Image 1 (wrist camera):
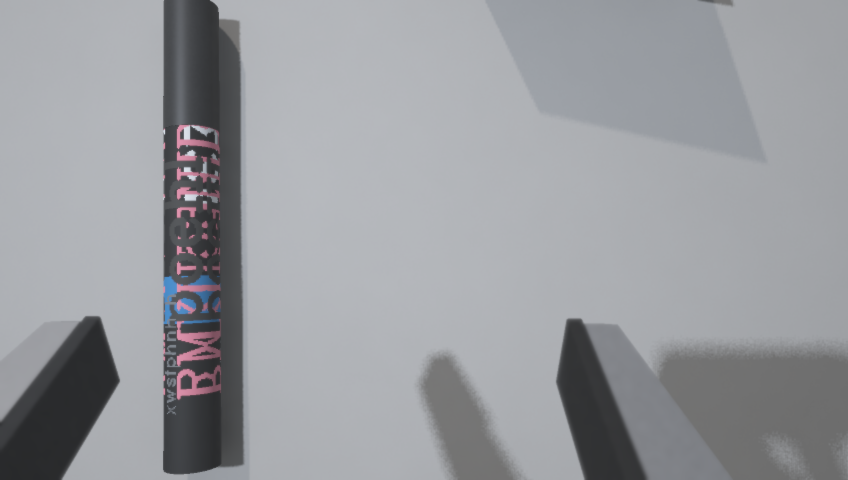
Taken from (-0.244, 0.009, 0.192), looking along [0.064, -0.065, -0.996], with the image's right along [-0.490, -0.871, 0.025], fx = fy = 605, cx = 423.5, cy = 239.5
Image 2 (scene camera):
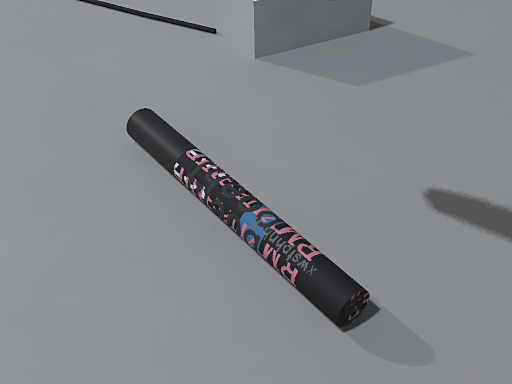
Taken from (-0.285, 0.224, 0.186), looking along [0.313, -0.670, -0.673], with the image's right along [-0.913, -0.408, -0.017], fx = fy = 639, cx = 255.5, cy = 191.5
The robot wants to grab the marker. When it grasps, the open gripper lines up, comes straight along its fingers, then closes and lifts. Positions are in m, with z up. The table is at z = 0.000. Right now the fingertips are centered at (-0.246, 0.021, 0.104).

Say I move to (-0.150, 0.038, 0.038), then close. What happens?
The fingers miss it, and close on air.

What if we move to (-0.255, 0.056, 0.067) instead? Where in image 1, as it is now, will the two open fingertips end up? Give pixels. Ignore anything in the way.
(67, 458) and (390, 458)

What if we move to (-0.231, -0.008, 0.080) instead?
(279, 189) and (618, 192)

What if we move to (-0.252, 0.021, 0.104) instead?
(130, 382) and (579, 383)
